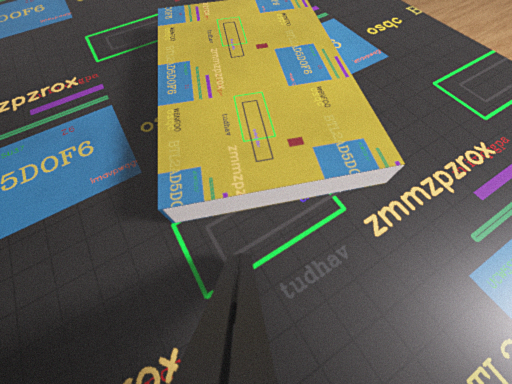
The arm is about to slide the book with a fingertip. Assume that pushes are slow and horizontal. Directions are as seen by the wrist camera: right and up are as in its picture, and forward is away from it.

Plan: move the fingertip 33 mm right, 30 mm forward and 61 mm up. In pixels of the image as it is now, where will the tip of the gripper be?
[294, 154]

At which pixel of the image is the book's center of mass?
[252, 81]

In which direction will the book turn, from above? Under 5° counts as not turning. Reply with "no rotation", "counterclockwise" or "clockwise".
counterclockwise

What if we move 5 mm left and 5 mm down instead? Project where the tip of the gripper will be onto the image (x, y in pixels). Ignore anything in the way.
[231, 272]
